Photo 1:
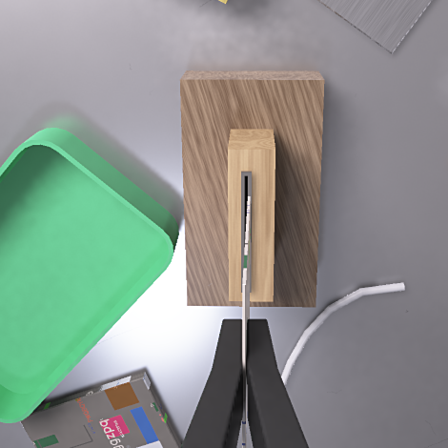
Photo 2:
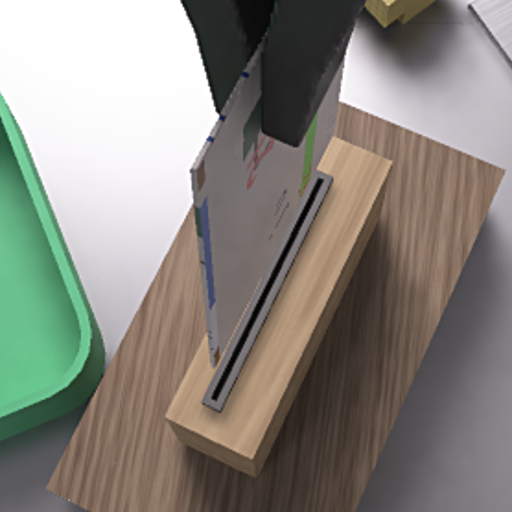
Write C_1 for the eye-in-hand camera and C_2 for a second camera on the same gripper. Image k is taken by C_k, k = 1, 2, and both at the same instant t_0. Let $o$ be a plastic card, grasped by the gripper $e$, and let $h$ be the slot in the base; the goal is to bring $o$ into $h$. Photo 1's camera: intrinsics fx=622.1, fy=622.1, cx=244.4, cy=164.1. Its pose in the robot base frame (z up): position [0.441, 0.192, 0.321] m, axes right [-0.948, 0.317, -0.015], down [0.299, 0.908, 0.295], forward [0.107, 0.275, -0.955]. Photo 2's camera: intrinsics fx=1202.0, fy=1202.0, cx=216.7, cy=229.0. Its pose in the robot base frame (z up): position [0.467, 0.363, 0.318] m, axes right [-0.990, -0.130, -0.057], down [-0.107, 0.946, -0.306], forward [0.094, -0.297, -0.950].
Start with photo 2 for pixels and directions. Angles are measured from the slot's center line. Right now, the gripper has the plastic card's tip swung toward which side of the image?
Left
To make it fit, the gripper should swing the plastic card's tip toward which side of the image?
Right
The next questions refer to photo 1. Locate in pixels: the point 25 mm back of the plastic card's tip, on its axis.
(247, 286)
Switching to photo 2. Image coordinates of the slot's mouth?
(268, 286)
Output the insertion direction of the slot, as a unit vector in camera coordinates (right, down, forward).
[0.06, 0.31, 0.95]
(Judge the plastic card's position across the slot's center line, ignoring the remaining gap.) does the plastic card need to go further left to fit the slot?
yes
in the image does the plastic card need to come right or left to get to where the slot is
left
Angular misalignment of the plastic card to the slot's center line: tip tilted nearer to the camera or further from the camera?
nearer
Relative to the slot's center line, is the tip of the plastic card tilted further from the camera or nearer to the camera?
nearer
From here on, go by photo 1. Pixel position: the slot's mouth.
(246, 234)
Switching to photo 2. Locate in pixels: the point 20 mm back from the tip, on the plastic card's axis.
(277, 204)
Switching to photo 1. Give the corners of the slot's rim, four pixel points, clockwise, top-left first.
(244, 177), (248, 177), (247, 287), (244, 287)
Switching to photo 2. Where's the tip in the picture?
(275, 246)
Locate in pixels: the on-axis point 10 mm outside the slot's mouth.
(268, 273)
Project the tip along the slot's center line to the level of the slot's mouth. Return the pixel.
(276, 285)
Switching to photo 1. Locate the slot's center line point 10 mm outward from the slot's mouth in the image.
(245, 243)
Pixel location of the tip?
(248, 261)
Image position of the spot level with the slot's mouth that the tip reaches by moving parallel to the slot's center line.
(249, 232)
